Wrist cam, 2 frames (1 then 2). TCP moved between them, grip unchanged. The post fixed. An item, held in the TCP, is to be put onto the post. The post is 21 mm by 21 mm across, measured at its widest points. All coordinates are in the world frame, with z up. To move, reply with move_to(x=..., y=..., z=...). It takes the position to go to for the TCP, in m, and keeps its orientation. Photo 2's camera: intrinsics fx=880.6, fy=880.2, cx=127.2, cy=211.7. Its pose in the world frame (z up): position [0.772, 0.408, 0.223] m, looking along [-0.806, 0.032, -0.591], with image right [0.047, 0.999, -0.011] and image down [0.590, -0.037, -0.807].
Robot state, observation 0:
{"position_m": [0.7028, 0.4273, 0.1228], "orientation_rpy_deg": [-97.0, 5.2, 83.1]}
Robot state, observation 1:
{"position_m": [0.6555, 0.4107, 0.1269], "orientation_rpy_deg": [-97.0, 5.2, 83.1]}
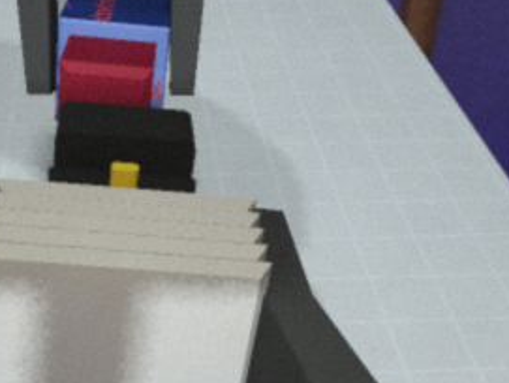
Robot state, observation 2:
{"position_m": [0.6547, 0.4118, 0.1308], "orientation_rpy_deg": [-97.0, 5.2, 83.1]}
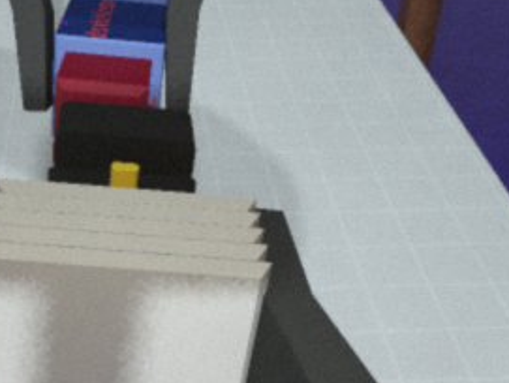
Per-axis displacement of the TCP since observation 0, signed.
[-0.0481, -0.0155, 0.0080]
